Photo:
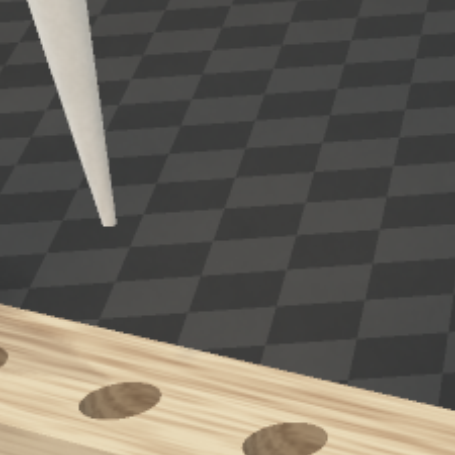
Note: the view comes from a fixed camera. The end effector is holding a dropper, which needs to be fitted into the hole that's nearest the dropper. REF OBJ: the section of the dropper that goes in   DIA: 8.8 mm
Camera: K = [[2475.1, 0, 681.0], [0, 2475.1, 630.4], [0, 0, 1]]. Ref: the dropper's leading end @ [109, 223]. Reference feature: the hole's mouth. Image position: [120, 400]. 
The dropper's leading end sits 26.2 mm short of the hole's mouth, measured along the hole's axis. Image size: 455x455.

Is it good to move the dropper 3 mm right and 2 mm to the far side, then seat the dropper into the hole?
No. That move goes the wrong way. Swing the dropper's top 4 degrees to the far side, pivoting on its bottom. Move the dropper 3 mm left and 2 mm to the far side. Then push it straight in.

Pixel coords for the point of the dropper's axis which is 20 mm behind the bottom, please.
[75, 79]

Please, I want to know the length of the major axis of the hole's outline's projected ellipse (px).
83 px

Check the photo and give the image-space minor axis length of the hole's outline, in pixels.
35 px

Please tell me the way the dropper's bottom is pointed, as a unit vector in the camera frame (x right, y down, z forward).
[0.07, 0.80, 0.59]

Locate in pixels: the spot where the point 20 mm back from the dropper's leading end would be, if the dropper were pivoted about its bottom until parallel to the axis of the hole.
[79, 75]

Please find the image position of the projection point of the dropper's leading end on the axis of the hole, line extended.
[82, 221]
